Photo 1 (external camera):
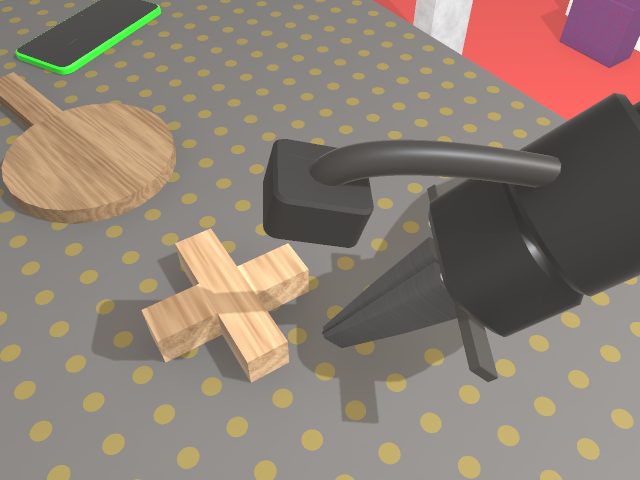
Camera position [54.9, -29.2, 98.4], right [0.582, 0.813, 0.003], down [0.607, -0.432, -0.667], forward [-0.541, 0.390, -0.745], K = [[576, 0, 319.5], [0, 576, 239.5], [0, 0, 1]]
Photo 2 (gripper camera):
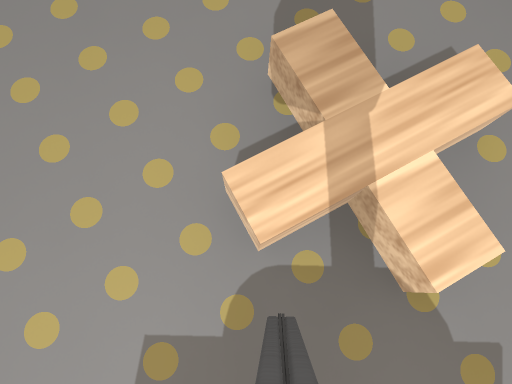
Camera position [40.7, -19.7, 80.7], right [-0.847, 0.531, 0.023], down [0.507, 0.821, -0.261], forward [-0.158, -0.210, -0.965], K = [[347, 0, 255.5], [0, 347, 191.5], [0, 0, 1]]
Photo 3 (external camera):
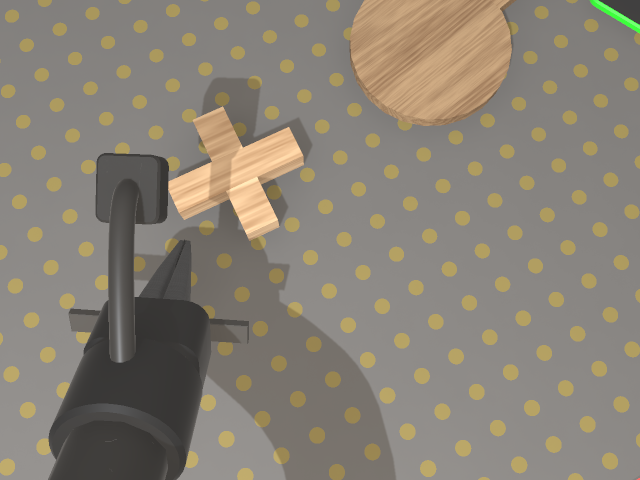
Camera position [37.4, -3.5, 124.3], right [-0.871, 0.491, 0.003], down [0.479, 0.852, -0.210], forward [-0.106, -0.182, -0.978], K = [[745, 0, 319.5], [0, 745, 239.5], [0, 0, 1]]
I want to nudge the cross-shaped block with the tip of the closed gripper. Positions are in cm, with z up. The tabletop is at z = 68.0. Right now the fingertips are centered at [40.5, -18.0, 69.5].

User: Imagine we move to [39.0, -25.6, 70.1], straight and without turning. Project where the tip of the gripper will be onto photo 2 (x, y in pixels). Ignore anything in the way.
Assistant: [197, 105]

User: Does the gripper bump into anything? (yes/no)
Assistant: yes
